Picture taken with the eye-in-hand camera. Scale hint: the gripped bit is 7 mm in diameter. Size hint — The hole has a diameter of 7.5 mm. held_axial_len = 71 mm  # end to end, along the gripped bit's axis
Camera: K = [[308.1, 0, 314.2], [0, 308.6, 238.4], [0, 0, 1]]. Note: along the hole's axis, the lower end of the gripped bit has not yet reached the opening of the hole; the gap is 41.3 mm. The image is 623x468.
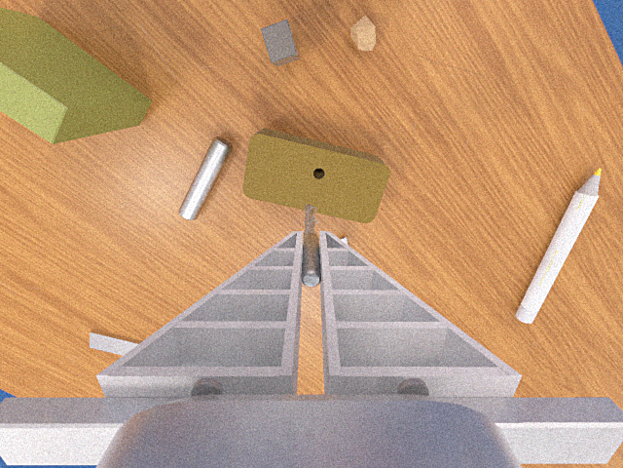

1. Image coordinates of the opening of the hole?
(319, 173)

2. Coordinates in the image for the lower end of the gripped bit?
(311, 207)

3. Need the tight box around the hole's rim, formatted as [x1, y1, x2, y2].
[313, 168, 324, 179]

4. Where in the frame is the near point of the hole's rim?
(318, 167)

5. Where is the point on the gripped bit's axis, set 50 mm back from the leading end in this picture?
(311, 250)

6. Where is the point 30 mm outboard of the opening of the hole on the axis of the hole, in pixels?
(320, 186)

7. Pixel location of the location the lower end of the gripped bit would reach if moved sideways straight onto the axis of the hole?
(320, 192)

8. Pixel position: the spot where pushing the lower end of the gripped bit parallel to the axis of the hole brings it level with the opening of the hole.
(311, 186)

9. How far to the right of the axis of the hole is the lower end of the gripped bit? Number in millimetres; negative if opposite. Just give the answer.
-5

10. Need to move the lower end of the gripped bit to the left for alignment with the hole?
No

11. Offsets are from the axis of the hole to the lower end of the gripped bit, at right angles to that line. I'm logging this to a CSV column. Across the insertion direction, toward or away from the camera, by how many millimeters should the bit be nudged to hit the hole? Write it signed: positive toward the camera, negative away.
8

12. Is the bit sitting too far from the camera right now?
Yes

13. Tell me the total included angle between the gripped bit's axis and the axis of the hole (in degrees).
0°
